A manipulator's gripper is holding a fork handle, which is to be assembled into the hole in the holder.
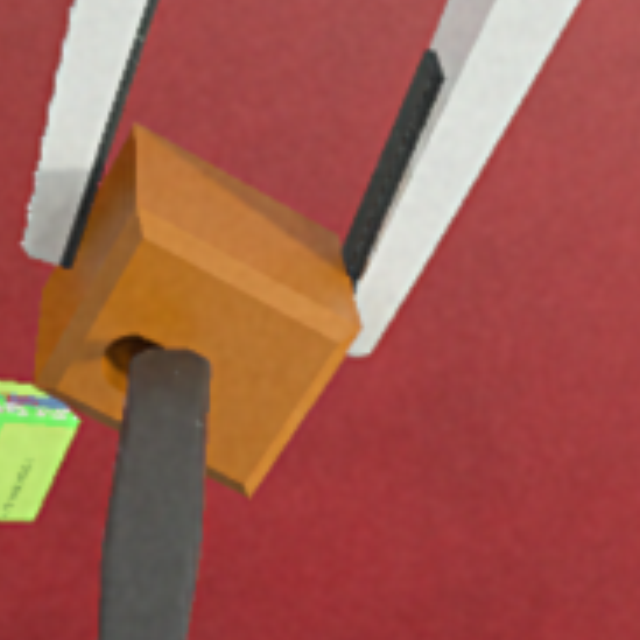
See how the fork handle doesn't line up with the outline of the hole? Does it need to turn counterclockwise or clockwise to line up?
clockwise
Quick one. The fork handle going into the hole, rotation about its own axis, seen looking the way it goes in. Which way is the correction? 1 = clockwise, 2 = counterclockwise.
1
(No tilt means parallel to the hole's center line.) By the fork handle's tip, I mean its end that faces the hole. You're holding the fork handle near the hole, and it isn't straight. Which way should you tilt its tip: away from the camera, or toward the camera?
toward
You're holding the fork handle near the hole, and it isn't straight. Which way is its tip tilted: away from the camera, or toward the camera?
away
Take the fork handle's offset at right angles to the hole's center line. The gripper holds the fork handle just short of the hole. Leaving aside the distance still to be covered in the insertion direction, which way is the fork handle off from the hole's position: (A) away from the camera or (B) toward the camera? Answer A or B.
B
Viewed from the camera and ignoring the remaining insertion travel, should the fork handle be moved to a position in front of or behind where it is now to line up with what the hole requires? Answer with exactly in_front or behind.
behind
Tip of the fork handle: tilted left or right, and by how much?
Right by 3°
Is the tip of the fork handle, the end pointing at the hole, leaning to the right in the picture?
Yes
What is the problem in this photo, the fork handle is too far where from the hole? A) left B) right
B
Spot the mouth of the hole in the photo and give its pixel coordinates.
[154, 375]
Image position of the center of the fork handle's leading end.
[171, 356]
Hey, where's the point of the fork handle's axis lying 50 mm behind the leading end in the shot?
[153, 528]
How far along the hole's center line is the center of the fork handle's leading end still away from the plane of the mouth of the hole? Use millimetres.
4.3 mm
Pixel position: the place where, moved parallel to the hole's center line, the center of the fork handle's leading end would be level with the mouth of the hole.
[171, 342]
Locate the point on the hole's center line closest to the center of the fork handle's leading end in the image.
[155, 390]
